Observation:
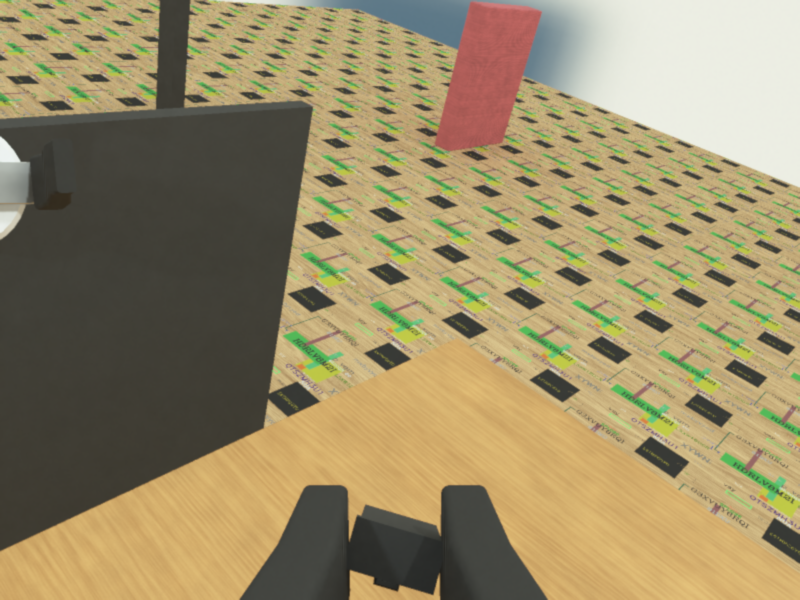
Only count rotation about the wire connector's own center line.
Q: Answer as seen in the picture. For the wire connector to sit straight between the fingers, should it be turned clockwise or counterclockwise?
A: counterclockwise
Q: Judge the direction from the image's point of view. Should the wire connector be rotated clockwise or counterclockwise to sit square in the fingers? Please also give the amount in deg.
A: counterclockwise, 16°
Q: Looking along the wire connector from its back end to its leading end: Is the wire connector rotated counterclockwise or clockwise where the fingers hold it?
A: clockwise
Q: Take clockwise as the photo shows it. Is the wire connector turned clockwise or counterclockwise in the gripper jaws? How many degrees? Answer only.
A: clockwise, 16°
